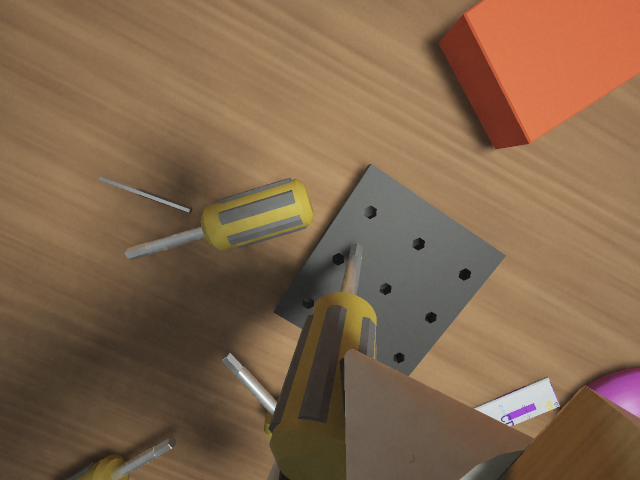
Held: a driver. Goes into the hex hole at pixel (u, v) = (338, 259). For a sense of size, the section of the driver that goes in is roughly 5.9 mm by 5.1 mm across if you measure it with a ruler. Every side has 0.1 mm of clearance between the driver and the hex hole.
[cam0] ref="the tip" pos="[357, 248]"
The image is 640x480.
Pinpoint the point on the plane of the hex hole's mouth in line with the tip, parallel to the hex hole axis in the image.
[356, 247]
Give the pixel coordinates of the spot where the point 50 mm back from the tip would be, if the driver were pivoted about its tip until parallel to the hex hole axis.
[377, 290]
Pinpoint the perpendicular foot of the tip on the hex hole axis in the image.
[338, 260]
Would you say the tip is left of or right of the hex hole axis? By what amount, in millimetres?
Right, 9.6 mm
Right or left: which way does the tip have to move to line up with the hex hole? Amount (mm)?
Left, 9.6 mm
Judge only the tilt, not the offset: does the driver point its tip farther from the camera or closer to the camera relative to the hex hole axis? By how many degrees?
Closer, 14 degrees
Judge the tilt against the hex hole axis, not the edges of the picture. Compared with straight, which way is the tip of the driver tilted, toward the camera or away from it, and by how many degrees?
Toward the camera, 14°
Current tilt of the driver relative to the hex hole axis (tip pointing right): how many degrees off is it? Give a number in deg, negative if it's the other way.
+17
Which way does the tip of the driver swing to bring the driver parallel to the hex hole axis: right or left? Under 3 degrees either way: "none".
Left
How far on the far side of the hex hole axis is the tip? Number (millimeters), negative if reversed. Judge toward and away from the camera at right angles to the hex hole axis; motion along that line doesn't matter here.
-2.8
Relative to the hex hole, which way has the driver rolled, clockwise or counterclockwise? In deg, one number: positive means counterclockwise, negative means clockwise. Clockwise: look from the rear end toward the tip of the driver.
+2
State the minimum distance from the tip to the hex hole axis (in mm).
10.0 mm
